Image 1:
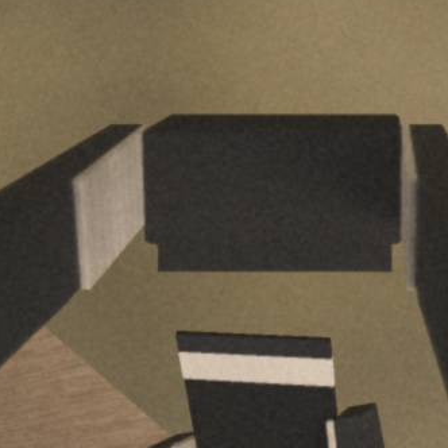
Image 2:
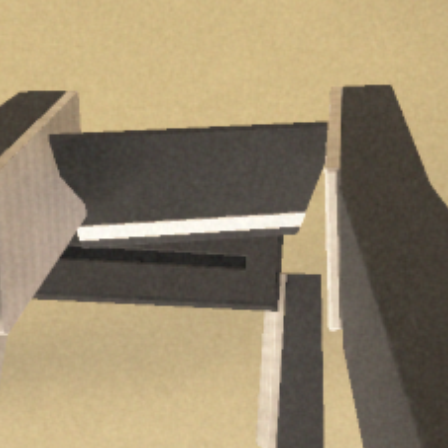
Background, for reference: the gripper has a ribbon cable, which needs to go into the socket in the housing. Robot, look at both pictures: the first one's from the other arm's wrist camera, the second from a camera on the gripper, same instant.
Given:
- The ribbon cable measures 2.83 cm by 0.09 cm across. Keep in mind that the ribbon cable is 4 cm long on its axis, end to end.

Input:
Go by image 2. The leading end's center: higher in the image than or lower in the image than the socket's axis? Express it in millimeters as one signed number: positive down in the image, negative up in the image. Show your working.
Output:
Leading end at (191, 237), socket at (147, 256)
Gap along the axis ≈ 15.2 mm
Pushed straight in, it lands at (187, 239)
Its miss has a component of 16.6 px up in the image
Scale that way ≈ 7.1 px/mm
Offset = 16.6 / 7.1 = 2.3 mm
Answer: -2.3

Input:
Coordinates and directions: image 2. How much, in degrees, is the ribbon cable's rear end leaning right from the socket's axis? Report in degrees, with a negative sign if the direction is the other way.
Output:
-2

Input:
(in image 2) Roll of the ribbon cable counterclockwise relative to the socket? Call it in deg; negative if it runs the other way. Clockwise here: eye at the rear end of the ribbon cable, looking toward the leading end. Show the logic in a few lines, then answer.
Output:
Across its leading end, its midline runs from (84, 244) to (294, 231)
Matched to the socket, that would run from (86, 232) to (295, 243)
So it's rolled about 7° counterclockwise
Answer: 7

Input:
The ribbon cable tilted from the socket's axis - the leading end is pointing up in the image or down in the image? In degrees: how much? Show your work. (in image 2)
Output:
Leading end at (191, 237)
30 mm back along its center line: (196, 163)
If it were straight, that would be at (204, 232)
The difference has a component of 69.4 px up in the image
At about 9.76 px/mm, that's 69.4 / 9.76 = 7.1 mm
Its rear end leans asin(7.1 / 30) = 14° that way, so its leading end points down in the image
Answer: 14° down

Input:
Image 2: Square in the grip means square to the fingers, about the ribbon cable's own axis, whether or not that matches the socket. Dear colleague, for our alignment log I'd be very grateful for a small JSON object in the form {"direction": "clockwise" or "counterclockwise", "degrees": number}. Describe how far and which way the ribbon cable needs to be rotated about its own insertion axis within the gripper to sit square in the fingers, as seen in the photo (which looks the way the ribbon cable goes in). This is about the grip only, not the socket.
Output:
{"direction": "clockwise", "degrees": 6}

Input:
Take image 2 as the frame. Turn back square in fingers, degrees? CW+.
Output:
+6°

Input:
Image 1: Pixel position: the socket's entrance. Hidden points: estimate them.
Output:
(280, 258)

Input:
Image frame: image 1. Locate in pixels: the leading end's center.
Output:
(252, 335)

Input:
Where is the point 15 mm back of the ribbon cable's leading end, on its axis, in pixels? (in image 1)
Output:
(261, 401)

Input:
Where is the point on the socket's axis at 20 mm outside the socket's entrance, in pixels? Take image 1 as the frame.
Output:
(281, 370)

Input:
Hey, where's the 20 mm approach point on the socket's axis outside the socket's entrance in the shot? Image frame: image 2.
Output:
(147, 256)

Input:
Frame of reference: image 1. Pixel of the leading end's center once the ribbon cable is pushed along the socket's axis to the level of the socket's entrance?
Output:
(250, 252)
